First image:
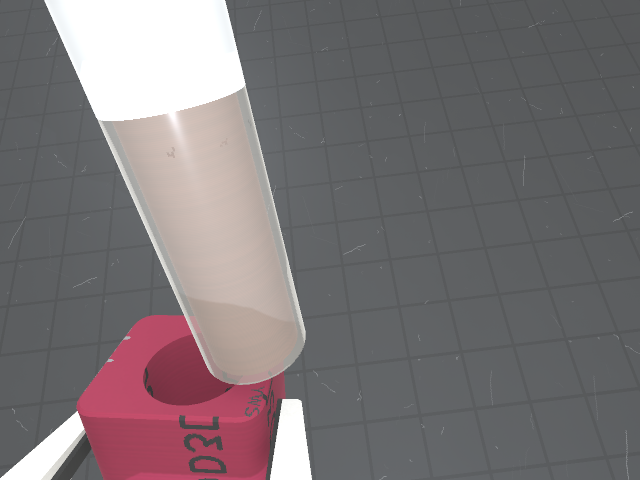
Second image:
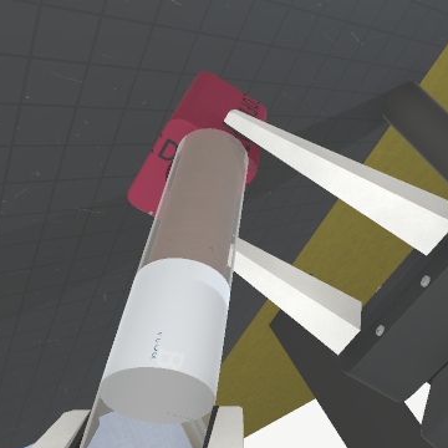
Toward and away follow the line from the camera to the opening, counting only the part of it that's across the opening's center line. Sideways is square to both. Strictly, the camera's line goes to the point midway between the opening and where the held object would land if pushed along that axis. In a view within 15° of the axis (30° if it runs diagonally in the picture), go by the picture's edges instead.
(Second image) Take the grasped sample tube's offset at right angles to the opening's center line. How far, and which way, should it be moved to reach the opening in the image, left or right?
1.6 mm left
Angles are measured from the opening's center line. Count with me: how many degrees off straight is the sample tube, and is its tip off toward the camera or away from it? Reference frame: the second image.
9.3 degrees, toward the camera.
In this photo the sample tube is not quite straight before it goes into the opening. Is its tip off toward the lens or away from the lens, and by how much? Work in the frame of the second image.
Toward the lens, 9.3°
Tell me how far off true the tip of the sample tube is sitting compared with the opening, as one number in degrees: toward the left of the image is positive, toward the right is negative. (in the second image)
4.0°
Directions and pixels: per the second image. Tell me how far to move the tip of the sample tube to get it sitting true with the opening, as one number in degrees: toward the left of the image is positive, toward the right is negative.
-4.0°
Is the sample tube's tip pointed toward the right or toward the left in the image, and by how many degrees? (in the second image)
Toward the left, 4.0°
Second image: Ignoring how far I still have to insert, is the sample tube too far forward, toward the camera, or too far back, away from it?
It's too far forward.
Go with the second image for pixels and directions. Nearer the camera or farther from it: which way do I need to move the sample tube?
Farther from it.
